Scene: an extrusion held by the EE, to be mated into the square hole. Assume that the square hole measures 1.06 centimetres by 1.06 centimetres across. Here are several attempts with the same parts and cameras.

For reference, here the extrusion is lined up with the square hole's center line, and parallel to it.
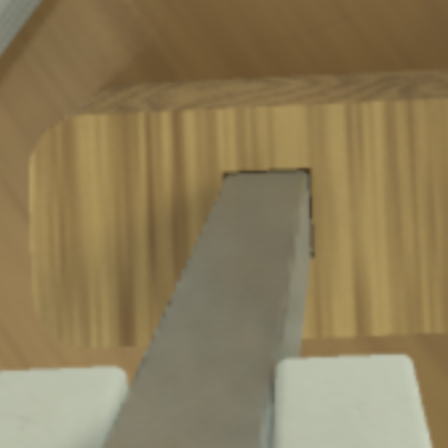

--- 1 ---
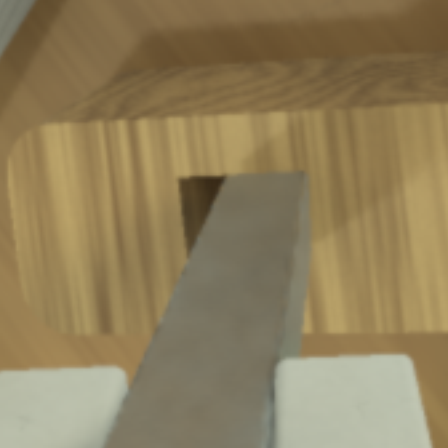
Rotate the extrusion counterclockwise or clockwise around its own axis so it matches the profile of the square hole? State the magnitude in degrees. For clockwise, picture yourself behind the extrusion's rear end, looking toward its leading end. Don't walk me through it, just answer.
Counterclockwise, 3°
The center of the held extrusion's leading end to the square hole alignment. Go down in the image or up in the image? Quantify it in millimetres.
Down, 2.1 mm
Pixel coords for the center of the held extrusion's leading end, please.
(268, 215)
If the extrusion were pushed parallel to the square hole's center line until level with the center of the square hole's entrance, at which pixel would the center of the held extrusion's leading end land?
(275, 205)

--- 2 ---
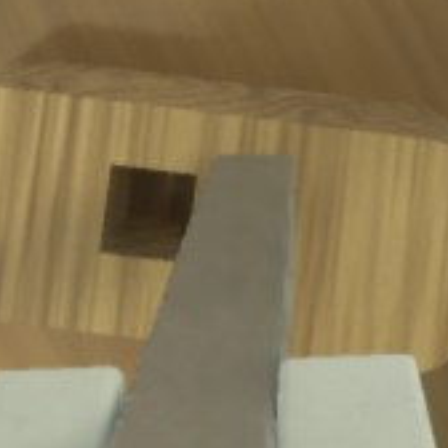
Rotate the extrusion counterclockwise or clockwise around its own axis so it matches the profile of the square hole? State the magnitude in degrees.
Clockwise, 7°
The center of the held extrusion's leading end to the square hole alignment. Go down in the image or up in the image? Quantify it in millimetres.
Down, 2.2 mm
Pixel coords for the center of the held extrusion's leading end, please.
(253, 196)
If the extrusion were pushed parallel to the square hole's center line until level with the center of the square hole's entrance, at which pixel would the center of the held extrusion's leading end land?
(253, 195)
